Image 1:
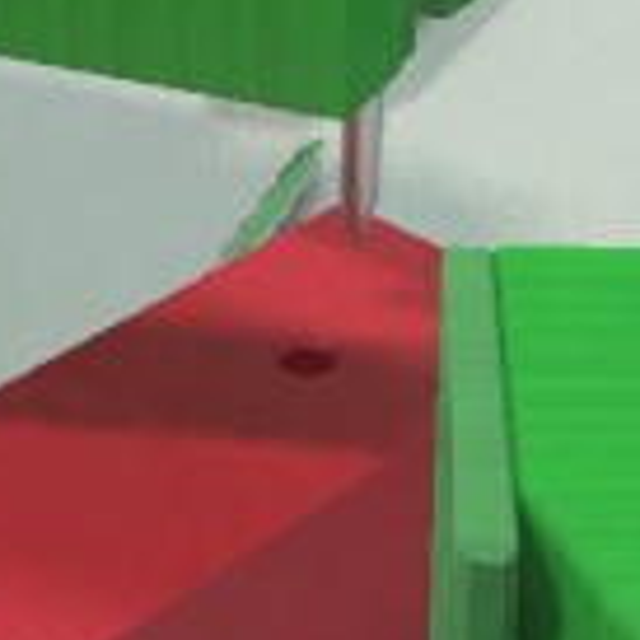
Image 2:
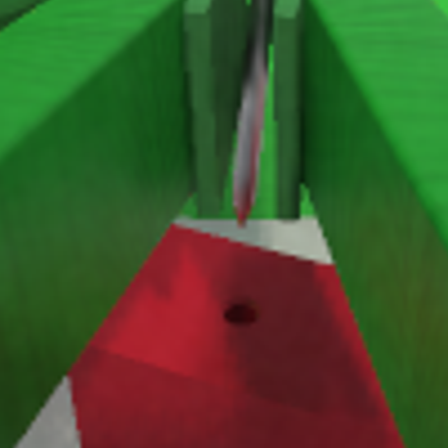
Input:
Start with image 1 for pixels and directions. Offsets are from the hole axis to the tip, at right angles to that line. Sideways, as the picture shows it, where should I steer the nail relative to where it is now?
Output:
Further left
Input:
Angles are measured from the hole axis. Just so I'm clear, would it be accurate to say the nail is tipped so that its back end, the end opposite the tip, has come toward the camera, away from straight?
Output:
Yes
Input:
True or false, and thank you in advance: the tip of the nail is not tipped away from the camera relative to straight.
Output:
False
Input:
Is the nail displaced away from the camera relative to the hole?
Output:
No
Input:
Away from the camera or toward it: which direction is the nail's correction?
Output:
Away from the camera.
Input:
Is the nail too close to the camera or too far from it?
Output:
Too close
